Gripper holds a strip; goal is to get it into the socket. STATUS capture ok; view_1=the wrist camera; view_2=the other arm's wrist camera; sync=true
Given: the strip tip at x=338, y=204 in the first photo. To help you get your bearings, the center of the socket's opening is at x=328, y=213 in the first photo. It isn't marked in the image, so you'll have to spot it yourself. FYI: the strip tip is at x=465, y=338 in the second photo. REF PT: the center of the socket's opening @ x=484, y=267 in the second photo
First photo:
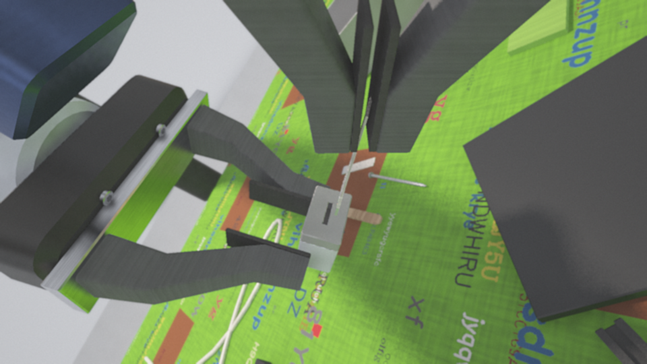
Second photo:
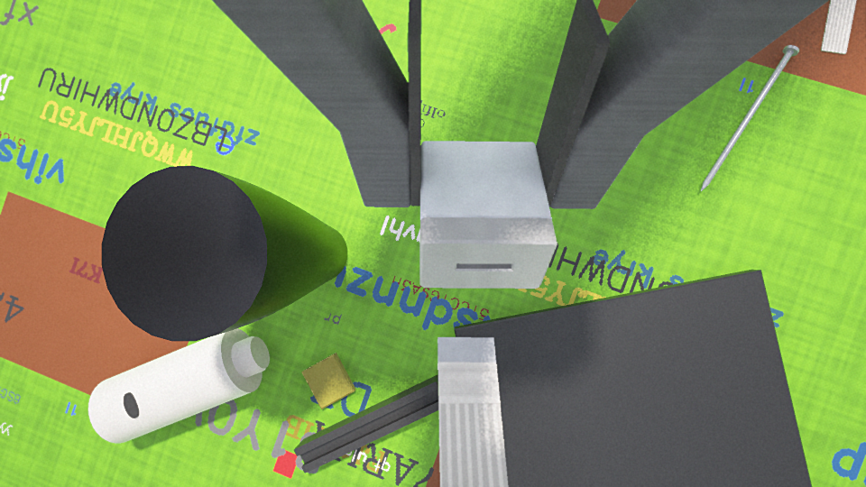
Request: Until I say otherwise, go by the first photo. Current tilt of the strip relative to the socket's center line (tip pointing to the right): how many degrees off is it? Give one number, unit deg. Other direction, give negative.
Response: 0
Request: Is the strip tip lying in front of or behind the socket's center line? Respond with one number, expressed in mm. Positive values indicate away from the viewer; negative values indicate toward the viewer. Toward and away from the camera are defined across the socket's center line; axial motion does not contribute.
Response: -4
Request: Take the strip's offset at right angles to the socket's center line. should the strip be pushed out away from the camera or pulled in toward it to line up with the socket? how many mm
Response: pushed out away from the camera, 4 mm
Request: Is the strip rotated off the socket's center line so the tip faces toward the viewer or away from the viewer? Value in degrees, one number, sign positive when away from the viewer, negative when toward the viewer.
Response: 0
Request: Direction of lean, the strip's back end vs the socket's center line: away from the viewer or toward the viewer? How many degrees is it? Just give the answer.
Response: 0°
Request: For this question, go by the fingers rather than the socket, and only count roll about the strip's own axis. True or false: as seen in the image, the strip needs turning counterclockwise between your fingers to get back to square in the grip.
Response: True
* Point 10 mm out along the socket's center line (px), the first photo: x=332, y=196
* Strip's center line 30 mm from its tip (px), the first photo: x=359, y=136
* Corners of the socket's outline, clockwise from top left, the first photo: x=328, y=201, x=333, y=203, x=327, y=224, x=322, y=223
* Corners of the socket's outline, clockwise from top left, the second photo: x=456, y=264, x=513, y=264, x=511, y=270, x=456, y=270
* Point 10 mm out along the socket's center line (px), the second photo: x=489, y=321
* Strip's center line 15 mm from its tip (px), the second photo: x=471, y=441
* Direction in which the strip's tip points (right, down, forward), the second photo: [0.00, -0.80, 0.61]
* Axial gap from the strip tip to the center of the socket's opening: 12 mm
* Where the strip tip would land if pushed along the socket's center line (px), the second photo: x=461, y=275
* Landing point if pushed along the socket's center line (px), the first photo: x=332, y=223
